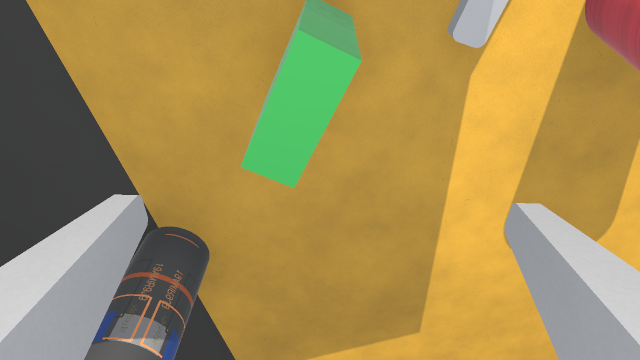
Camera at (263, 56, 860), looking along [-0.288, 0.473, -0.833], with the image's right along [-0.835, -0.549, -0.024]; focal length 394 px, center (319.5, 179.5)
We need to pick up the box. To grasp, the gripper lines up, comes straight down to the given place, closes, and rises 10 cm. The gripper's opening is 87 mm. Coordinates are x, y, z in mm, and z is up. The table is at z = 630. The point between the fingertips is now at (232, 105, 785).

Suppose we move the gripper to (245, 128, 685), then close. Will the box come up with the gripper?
Yes

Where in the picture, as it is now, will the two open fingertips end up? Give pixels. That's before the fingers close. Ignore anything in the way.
(185, 95) and (370, 98)
